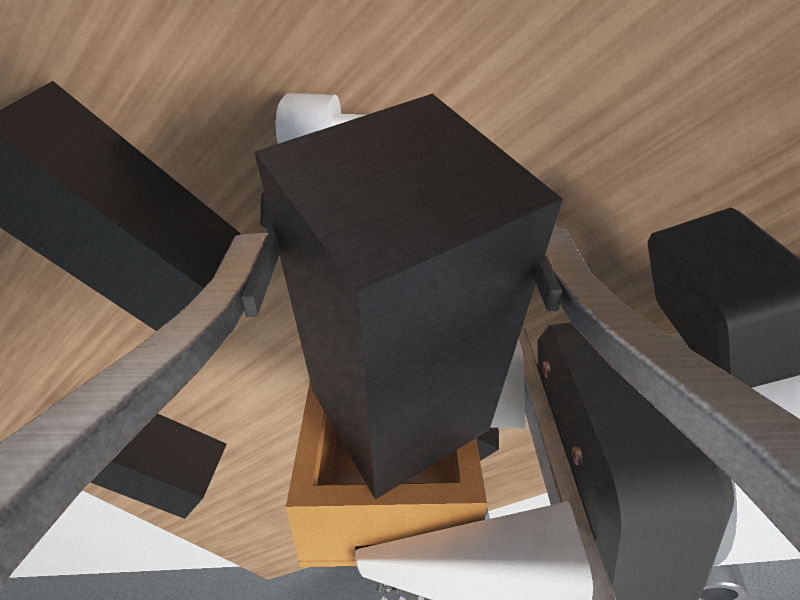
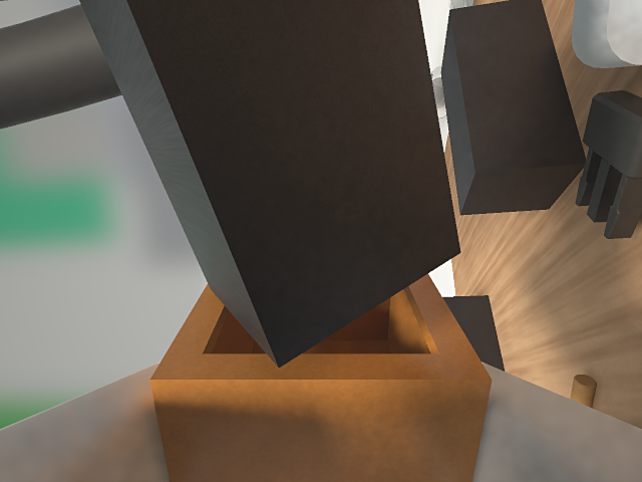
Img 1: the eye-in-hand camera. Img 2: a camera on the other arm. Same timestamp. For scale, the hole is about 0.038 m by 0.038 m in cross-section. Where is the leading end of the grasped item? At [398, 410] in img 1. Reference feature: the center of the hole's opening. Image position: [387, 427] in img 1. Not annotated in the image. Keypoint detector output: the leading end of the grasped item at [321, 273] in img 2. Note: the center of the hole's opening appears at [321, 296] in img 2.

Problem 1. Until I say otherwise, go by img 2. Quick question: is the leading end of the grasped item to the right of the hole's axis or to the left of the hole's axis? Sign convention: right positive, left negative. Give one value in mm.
0.2
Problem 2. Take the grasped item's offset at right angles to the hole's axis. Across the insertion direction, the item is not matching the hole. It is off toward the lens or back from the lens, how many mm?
Toward the lens, 3.6 mm.
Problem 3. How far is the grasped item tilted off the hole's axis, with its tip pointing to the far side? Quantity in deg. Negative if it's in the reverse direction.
1
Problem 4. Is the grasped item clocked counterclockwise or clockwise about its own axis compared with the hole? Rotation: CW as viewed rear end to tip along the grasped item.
Counterclockwise
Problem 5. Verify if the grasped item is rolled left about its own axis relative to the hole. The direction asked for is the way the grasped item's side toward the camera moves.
No
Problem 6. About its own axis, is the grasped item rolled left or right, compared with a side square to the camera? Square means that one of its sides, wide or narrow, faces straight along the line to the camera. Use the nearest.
Right
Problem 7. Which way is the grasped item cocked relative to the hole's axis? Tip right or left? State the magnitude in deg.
Right, 16°
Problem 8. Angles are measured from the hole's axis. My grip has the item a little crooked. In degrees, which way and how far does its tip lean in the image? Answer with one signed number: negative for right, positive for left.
-16°
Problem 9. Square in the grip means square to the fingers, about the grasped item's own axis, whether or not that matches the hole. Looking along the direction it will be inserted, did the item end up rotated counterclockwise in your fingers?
Yes
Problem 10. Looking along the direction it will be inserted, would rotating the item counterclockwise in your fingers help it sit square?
No
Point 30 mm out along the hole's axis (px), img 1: [383, 351]
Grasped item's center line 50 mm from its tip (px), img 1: [400, 303]
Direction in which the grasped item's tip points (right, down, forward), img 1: [-0.01, 0.63, 0.77]
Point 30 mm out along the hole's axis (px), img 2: [321, 155]
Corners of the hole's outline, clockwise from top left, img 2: [248, 260], [393, 260], [432, 350], [209, 350]
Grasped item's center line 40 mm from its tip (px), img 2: [253, 62]
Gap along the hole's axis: 7.2 mm
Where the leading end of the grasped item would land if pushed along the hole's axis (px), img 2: [321, 304]
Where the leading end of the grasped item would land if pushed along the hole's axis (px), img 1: [399, 427]
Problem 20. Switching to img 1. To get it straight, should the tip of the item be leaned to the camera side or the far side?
Lean it 16° to the camera side.
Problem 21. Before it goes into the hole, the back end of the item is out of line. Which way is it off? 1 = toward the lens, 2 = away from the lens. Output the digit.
1
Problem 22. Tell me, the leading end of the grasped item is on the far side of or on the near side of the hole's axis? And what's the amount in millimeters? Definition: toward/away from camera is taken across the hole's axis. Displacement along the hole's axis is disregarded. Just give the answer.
0.0 mm
